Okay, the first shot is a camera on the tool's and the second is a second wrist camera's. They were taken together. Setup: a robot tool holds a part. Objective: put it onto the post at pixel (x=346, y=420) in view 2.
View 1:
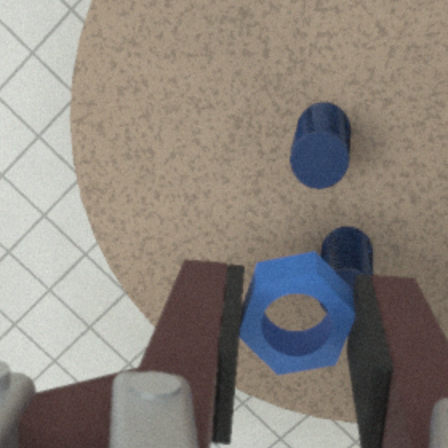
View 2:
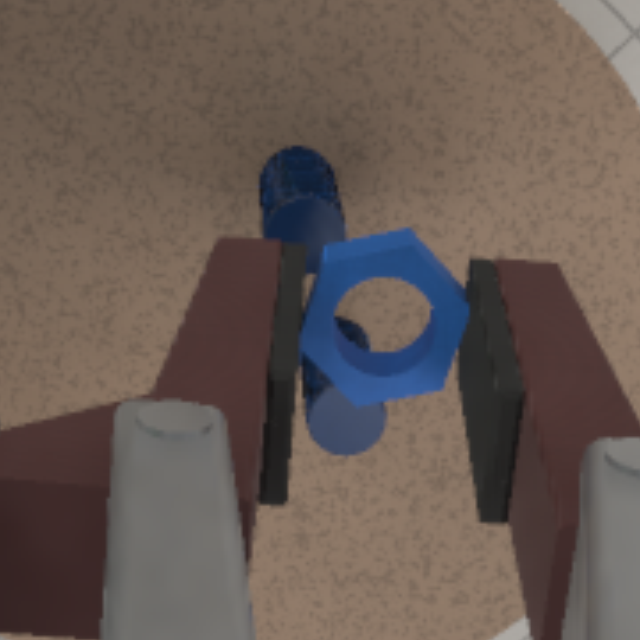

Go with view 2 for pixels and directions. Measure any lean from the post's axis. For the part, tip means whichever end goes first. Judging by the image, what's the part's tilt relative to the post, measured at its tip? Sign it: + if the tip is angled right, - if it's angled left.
3°
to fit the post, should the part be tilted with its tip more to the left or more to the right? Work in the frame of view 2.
left
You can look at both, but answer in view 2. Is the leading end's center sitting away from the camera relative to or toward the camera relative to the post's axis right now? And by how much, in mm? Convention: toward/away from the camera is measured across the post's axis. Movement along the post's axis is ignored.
Toward, 14.8 mm
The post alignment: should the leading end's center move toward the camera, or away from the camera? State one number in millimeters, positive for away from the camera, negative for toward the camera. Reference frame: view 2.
14.8
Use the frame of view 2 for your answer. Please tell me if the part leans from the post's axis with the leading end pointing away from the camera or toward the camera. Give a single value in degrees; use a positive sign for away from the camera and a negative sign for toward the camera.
5
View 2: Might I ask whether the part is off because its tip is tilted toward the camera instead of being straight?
No
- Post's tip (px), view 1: (319, 160)
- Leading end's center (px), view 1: (296, 301)
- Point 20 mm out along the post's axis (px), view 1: (313, 205)
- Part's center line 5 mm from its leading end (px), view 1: (296, 318)
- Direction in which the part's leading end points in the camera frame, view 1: [0.04, -0.45, 0.89]
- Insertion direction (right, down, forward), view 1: [0.11, -0.38, 0.92]
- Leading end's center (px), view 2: (381, 305)
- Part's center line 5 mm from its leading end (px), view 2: (383, 321)
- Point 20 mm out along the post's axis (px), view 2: (362, 515)
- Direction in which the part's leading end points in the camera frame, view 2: [0.03, -0.28, 0.96]
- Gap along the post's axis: 10.5 mm
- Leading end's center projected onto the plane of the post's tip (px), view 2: (371, 267)
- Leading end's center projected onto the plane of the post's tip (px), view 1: (300, 272)
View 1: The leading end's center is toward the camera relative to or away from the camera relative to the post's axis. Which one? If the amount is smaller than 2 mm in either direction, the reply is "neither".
Away
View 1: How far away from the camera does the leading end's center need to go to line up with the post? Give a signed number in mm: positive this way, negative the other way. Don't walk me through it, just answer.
-15.7
